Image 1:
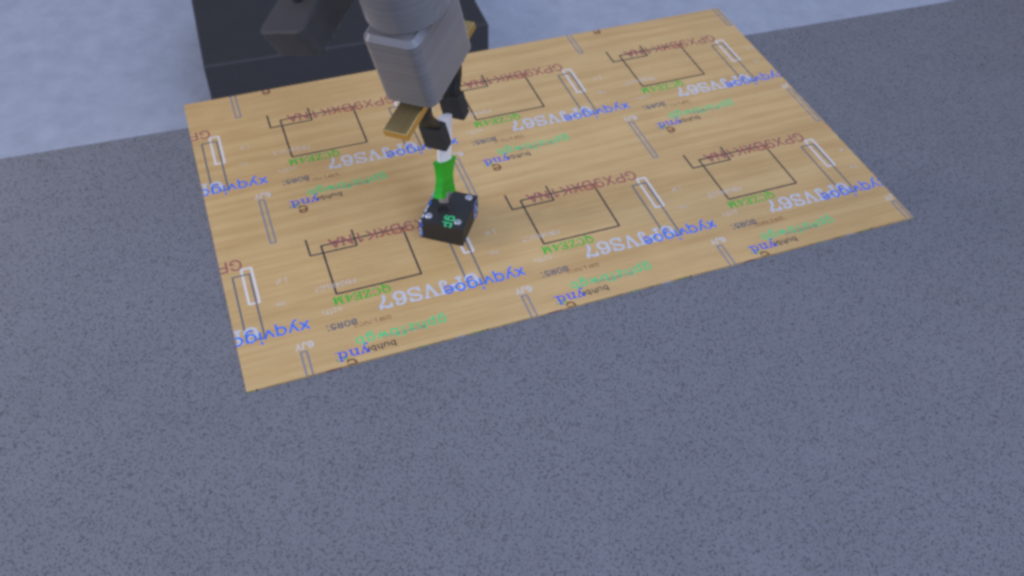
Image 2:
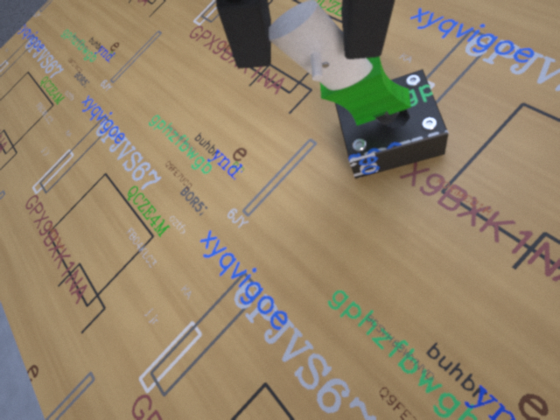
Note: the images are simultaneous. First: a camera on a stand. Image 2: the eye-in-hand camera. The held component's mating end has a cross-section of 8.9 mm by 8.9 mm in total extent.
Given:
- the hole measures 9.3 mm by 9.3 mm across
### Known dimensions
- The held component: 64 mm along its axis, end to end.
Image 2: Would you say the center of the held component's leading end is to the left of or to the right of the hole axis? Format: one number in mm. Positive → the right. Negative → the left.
-3.2
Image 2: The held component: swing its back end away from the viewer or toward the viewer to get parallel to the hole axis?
away
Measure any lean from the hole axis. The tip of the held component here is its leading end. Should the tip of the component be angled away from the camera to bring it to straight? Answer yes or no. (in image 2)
no
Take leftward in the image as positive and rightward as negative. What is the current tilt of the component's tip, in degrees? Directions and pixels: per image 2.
-19.2°
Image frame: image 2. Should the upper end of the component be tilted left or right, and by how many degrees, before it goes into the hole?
Right, 19.2 degrees
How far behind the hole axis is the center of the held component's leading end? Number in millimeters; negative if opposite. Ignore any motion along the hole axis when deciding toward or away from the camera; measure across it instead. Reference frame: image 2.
-1.3
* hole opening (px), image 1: (444,209)
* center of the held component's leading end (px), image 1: (444,201)
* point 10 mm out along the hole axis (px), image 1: (443,199)
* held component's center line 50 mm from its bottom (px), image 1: (444,134)
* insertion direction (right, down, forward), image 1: [-0.03, 0.67, 0.74]
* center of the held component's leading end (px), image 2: (387,113)
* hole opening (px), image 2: (396,117)
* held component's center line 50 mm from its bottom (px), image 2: (318,48)
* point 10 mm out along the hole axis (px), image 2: (395,101)
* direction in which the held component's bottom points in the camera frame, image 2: [0.62, 0.16, 0.76]
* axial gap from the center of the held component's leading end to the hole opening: 5.1 mm
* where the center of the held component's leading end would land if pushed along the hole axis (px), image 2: (388,121)
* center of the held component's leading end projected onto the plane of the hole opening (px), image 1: (444,206)
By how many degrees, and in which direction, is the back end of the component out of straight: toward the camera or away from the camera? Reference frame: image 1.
21.0°, away from the camera
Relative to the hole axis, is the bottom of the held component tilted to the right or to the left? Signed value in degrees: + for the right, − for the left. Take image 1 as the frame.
-2.1
